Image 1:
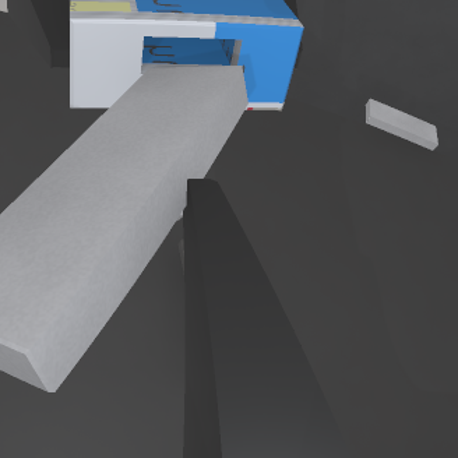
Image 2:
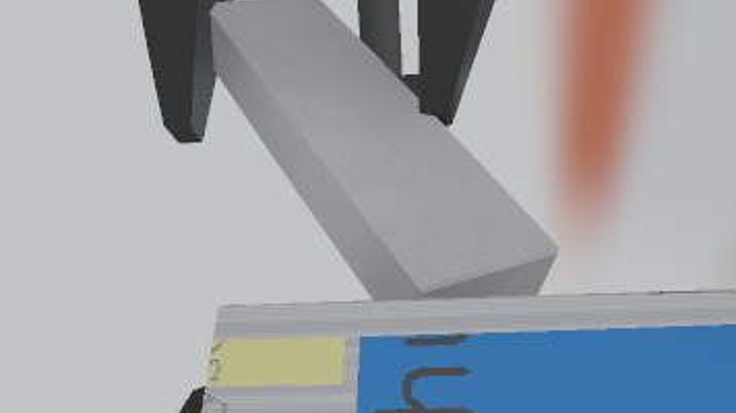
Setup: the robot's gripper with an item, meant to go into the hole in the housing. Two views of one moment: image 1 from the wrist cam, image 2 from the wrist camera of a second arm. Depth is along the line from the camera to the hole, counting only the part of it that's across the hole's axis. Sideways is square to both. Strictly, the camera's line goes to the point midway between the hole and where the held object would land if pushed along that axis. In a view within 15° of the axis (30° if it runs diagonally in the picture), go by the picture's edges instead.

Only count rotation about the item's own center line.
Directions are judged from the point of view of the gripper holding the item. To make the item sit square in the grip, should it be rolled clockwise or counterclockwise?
Clockwise

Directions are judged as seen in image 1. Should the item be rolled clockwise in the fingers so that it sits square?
Yes
